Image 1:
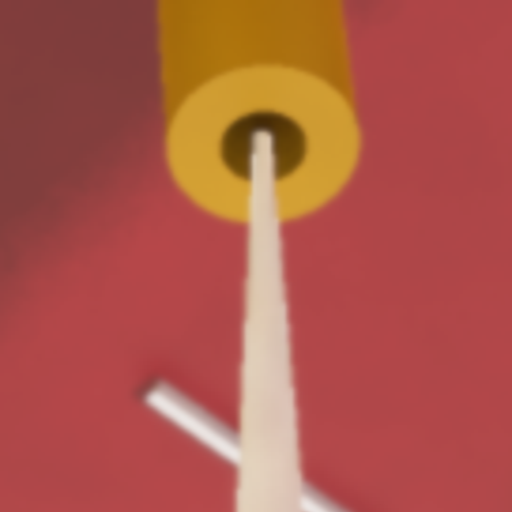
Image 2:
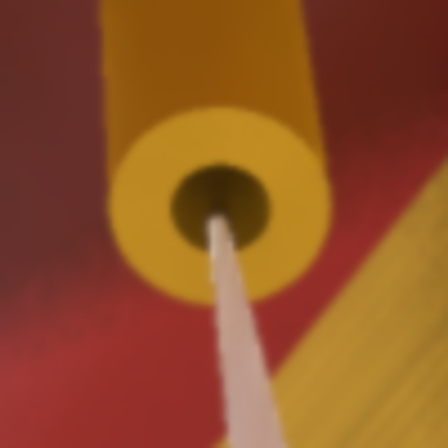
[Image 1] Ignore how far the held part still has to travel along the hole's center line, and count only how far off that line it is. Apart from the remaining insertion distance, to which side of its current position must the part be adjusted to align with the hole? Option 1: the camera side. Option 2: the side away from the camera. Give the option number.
2
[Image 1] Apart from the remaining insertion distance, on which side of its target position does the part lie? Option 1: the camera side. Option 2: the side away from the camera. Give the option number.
1
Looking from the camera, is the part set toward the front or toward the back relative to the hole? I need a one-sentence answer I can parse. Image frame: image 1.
It is set toward the front.
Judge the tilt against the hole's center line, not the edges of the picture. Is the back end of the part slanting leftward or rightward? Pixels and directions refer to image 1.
It slants leftward.
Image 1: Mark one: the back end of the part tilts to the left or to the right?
left
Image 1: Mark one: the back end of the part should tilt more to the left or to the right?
right
